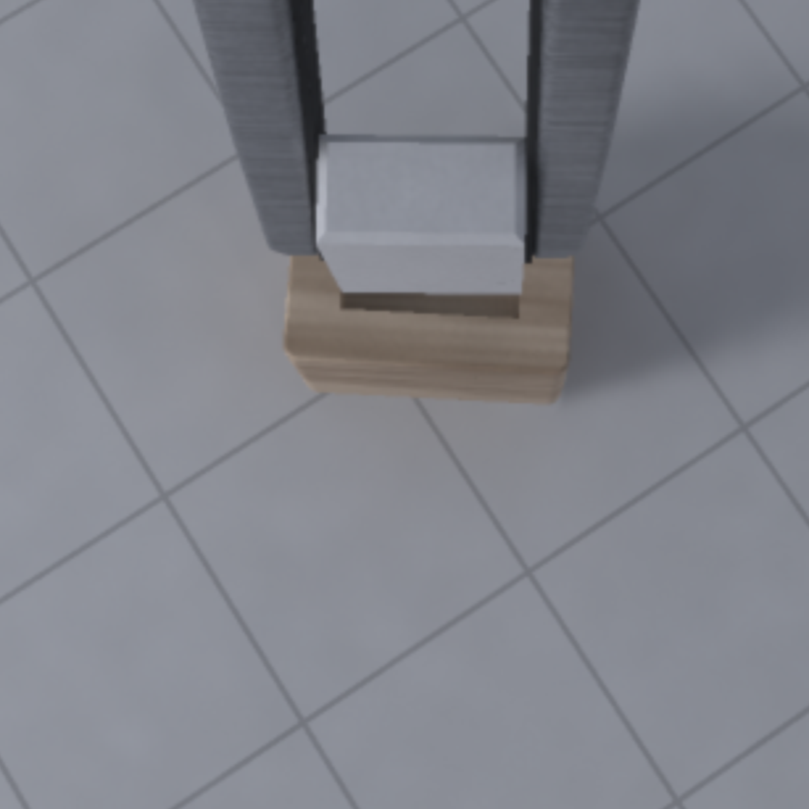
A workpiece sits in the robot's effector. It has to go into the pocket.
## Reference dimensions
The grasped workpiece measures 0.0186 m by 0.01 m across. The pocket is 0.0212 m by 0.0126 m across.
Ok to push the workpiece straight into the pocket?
No. Tilt the workpiece's top 2 deg toward the top of the picture, pivoting on its tip. Roll it 3 deg clockwise, as seen from its top. Move the workpiece 0.9 mm to the left and 4.0 mm toward the top of the picture. Then guide it straight in.
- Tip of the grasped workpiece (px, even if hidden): [433, 247]
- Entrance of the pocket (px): [432, 261]
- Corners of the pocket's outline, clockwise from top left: [347, 205], [523, 215], [518, 318], [339, 308]
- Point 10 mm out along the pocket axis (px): [429, 242]
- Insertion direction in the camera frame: [-0.02, 0.22, 0.98]
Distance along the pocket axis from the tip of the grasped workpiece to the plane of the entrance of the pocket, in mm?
Can't tell exactly from nearly end-on: probably 16 to 38 mm. A look from the side would help.
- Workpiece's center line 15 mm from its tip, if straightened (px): [428, 211]
